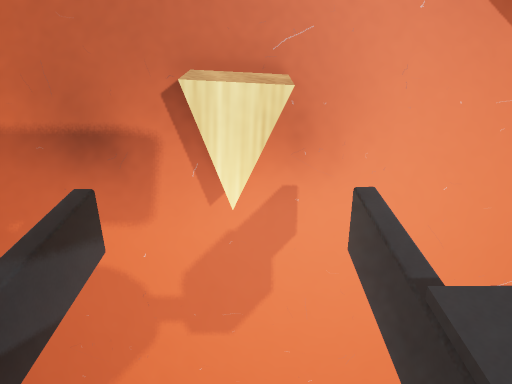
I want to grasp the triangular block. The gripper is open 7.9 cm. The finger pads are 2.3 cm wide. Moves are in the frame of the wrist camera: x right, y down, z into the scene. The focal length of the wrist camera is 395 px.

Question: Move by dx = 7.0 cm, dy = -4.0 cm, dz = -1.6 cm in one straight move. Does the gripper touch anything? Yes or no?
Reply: No

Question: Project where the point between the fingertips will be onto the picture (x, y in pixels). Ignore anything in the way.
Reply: (471, 79)

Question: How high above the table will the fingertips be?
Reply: 4.6 cm
